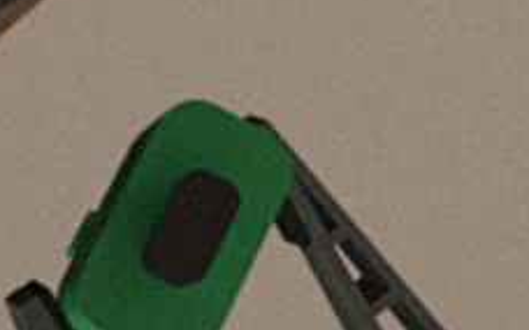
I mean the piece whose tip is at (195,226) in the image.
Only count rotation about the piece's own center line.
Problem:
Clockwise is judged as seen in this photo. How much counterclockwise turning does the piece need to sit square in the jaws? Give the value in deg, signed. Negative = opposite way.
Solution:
-26
